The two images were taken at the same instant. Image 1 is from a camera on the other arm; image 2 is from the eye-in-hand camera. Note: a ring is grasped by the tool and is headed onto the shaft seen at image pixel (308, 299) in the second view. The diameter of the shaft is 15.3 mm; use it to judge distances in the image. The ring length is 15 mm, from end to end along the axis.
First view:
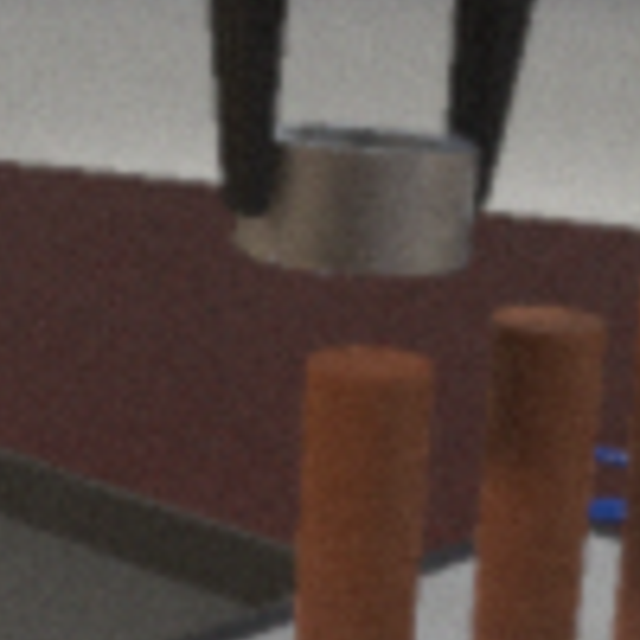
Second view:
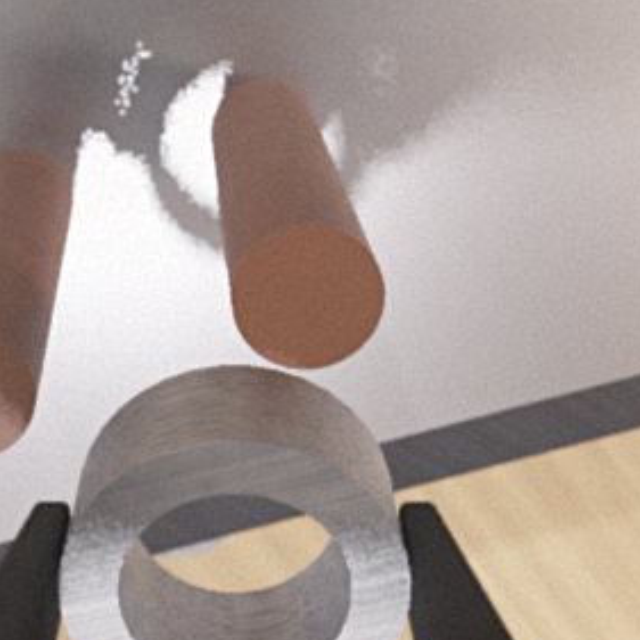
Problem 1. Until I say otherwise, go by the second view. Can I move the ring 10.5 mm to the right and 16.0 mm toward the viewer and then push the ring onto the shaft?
No. Swing the ring's rear end 3 degrees to the right, pivoting on its leading end. Then make that move, and guide it straight on.
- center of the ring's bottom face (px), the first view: (351, 252)
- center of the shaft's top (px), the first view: (369, 362)
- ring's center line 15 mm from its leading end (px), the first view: (360, 137)
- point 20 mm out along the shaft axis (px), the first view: (377, 200)
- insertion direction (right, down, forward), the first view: [-0.02, 0.98, 0.20]
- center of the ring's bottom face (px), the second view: (234, 505)
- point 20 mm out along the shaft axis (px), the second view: (332, 388)
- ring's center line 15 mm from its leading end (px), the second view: (234, 594)
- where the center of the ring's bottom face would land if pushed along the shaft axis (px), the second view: (230, 457)
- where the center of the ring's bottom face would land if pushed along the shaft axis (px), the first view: (347, 325)
